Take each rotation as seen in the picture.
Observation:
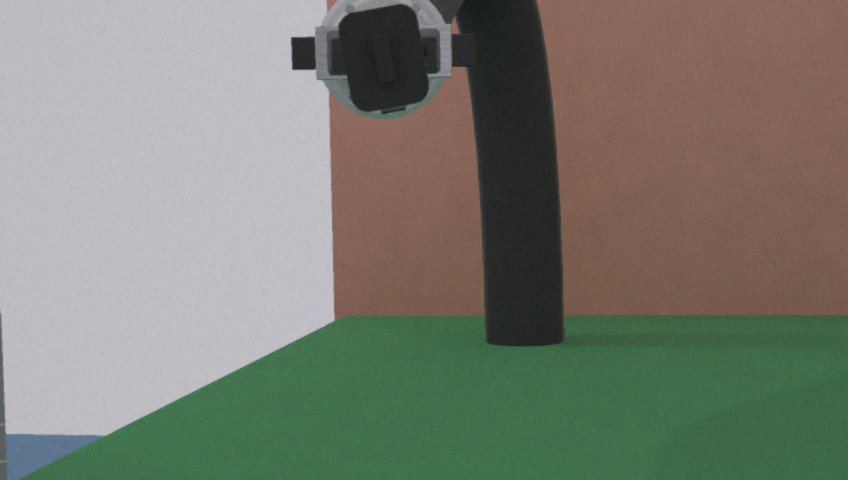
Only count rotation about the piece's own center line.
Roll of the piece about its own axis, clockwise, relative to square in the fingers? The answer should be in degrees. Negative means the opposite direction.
-9
